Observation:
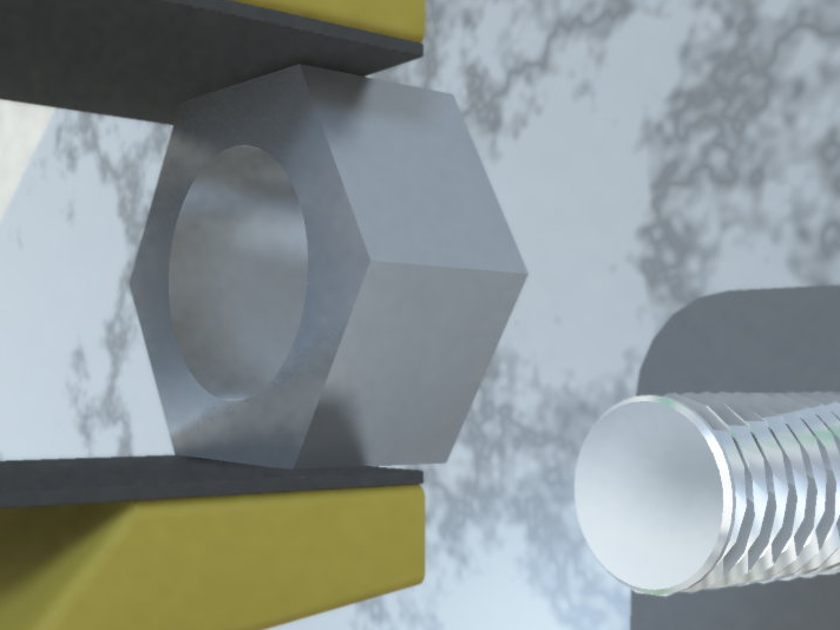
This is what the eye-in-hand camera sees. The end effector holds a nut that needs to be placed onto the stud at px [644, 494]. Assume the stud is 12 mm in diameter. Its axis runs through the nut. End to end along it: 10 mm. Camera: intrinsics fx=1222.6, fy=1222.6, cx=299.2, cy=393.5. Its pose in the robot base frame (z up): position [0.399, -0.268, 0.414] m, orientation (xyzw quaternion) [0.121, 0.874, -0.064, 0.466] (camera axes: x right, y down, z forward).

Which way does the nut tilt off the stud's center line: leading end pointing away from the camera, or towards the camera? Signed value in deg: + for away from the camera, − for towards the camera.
2

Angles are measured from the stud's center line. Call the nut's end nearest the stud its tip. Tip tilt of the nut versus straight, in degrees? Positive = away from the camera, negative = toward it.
+2°

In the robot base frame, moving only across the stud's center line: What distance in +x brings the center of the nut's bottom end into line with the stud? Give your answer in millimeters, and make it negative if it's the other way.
-3

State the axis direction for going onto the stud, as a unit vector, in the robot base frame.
[0.00, 0.00, -1.00]

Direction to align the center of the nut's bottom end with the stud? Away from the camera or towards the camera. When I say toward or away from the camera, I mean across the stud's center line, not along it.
Towards

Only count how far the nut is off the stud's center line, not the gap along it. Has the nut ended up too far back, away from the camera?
Yes

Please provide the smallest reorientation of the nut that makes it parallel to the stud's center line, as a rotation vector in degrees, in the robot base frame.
[1, 2, 0]

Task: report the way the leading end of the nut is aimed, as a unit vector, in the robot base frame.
[0.04, -0.01, -1.00]

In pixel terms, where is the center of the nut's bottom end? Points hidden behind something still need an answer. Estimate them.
(385, 284)

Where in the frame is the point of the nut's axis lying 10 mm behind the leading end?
(235, 274)

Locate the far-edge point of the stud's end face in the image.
(570, 488)

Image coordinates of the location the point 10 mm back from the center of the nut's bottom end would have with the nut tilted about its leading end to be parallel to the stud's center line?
(231, 274)

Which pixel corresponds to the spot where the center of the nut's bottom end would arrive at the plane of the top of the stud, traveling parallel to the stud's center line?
(560, 295)

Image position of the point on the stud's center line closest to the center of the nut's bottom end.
(464, 507)
